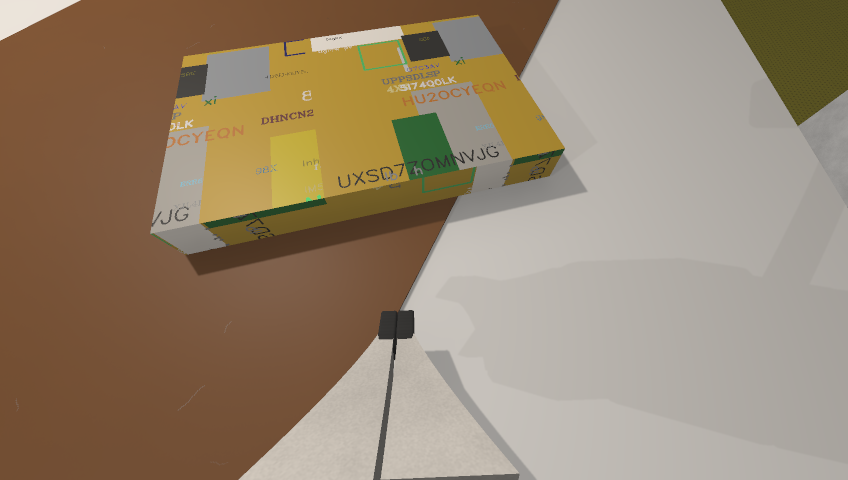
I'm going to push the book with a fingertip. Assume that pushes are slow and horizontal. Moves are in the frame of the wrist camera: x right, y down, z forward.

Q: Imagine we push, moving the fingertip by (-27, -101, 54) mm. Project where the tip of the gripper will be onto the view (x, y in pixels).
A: (361, 129)

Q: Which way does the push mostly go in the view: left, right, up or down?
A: up

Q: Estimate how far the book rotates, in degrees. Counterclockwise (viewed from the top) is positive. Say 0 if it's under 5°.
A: 0

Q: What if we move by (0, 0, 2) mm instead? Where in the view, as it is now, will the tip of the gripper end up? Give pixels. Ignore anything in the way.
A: (398, 315)

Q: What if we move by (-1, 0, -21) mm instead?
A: (391, 332)

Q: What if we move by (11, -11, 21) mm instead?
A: (423, 284)
